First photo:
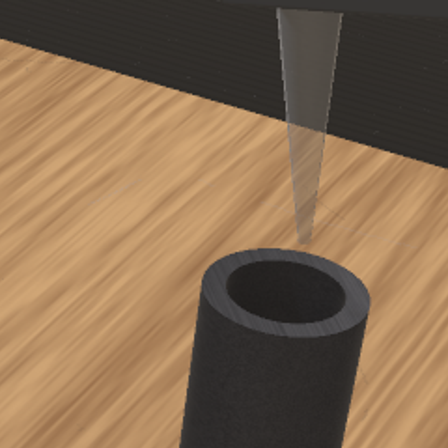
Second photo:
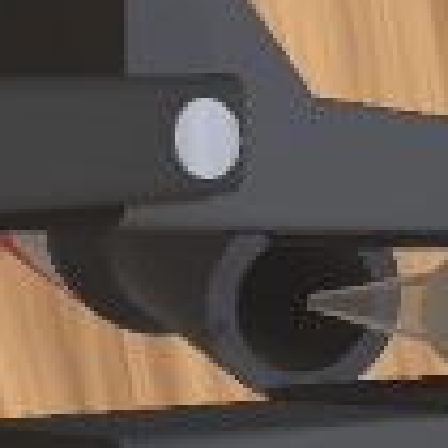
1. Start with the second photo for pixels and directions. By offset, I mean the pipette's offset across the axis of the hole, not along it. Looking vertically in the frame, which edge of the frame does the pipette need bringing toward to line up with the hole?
The bottom edge
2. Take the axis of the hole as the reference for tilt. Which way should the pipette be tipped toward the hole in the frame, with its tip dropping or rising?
rising
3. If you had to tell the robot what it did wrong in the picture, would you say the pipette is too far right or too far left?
I'd say it's too far left.
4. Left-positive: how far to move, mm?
-3 mm
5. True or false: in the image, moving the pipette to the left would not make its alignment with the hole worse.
False
